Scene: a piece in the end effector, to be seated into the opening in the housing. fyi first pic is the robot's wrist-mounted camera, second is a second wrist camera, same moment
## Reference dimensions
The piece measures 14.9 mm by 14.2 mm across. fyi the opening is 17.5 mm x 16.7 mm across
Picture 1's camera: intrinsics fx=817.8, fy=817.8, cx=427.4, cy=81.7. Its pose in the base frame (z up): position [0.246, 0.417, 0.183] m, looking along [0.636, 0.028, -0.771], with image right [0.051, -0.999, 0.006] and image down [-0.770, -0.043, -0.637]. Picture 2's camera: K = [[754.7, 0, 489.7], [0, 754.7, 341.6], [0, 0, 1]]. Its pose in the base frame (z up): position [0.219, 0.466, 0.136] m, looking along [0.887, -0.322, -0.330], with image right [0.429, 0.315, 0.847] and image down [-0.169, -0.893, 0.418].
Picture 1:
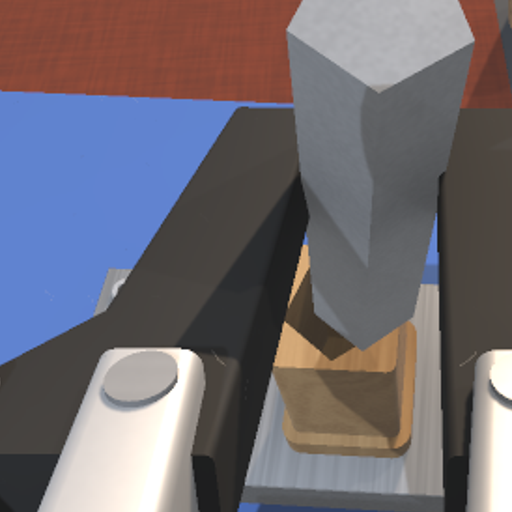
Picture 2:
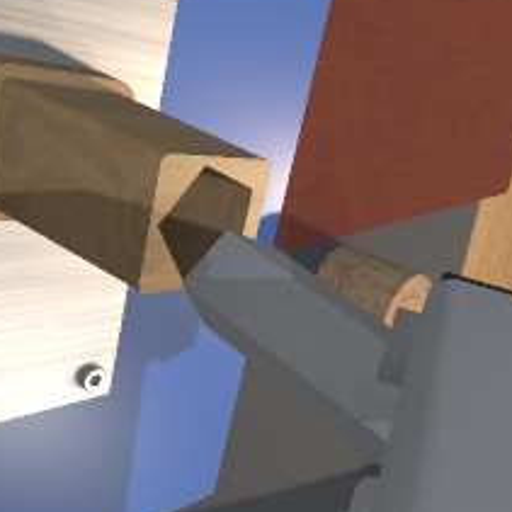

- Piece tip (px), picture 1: (365, 299)
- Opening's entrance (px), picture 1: (338, 305)
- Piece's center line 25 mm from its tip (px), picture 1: (368, 235)
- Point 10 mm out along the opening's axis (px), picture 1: (333, 277)
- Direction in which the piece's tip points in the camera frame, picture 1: [-0.08, 0.55, 0.83]
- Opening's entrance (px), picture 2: (209, 223)
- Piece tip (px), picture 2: (229, 276)
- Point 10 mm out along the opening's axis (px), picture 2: (260, 249)
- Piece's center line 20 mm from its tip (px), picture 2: (325, 348)
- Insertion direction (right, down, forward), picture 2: [-0.85, -0.42, 0.33]
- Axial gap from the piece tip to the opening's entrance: 7.7 mm
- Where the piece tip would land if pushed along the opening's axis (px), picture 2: (190, 256)
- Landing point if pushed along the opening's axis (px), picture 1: (367, 320)
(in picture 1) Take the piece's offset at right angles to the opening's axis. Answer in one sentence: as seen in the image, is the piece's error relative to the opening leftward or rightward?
Its error is rightward.
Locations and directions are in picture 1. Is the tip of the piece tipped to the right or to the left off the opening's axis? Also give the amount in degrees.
3.1° left
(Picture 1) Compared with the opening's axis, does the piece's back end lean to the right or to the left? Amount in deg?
3.1° right
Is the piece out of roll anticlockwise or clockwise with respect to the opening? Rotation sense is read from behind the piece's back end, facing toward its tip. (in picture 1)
Anticlockwise
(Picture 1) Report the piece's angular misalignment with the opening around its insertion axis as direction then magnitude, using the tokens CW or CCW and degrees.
CCW 2.8
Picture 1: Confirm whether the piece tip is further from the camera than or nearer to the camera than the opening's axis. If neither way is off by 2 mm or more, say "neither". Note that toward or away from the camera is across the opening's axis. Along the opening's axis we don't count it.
Nearer
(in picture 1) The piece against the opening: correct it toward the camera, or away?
away
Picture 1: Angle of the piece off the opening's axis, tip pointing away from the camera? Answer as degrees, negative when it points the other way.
6.9
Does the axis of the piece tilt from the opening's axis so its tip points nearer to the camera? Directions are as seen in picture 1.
No
